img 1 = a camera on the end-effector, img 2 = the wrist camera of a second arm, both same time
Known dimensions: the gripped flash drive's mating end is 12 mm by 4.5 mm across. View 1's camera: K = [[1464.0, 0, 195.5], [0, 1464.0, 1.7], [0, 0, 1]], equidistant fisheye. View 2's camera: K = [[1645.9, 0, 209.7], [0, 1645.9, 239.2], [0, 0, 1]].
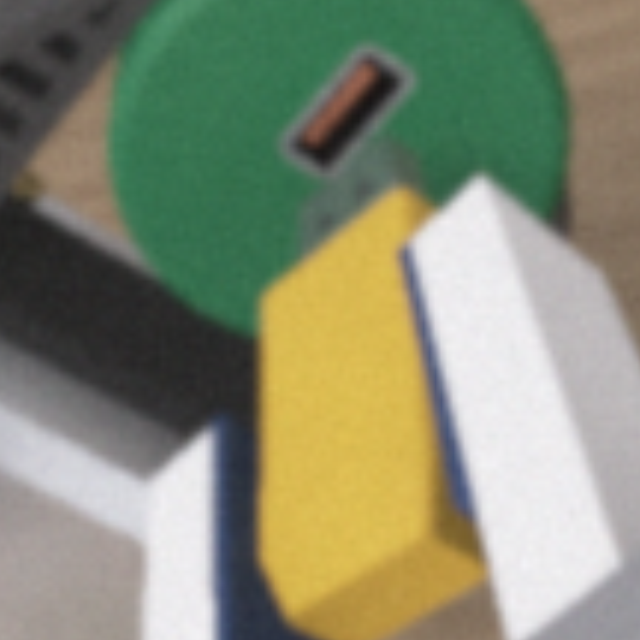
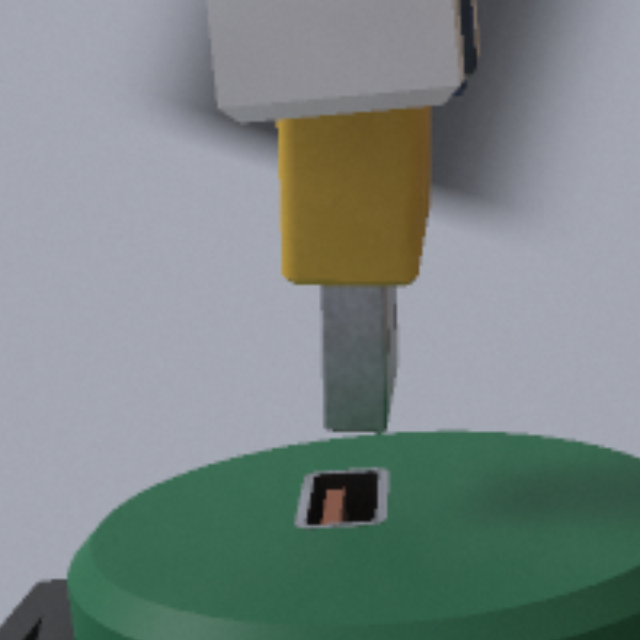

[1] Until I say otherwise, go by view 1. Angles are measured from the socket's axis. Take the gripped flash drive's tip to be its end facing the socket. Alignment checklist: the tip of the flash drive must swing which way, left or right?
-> left
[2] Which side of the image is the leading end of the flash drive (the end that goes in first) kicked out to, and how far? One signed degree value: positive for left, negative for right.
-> -4.6°
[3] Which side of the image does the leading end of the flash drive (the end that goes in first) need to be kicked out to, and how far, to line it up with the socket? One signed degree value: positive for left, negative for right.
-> 4.6°
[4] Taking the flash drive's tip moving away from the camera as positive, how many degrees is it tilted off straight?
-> -10.1°
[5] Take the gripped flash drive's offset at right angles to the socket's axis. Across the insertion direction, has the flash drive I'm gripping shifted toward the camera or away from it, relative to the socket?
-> It has shifted away from the camera.
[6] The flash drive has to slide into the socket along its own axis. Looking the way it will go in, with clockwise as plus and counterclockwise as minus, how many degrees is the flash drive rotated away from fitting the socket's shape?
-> +4.1°
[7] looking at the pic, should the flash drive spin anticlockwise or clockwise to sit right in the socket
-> anticlockwise
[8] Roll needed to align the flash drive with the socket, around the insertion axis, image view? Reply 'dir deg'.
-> ccw 4.1
